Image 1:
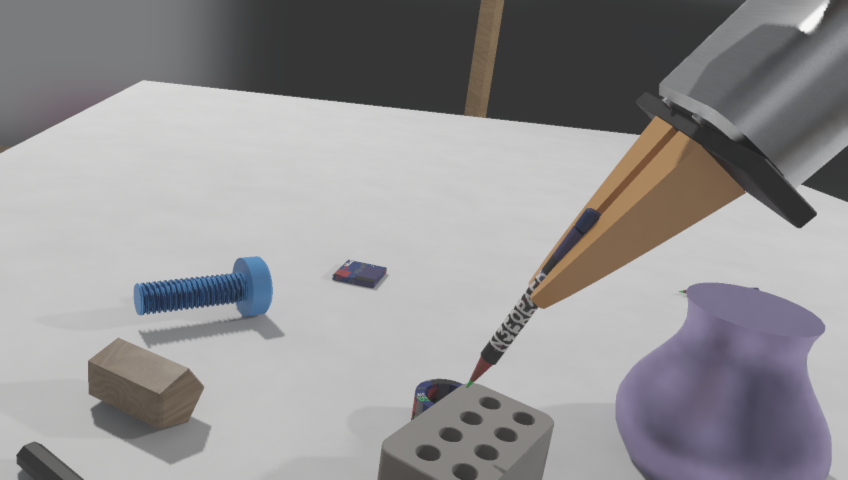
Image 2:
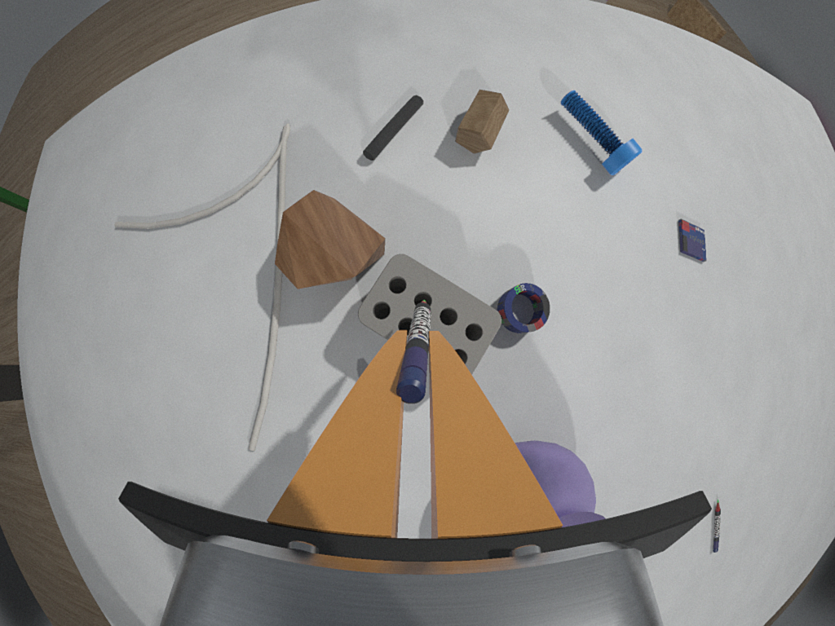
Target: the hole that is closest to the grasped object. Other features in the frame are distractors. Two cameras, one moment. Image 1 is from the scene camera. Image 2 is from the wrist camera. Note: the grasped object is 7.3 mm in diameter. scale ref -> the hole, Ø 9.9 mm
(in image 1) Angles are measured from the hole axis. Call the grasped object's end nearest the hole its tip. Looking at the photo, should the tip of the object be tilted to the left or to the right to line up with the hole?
To the right.

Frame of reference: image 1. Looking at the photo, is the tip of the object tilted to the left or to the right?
To the left.

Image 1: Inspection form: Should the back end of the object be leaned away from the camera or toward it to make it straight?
The back end should be leaned 3° away from the camera.

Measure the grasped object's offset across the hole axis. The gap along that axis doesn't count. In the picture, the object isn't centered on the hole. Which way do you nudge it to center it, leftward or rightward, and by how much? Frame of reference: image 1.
Leftward, 3 mm

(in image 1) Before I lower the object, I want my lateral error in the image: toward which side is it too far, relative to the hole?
The right.

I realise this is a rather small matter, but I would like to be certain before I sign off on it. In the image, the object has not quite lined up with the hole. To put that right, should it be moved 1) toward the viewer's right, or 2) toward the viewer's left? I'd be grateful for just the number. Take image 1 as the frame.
2
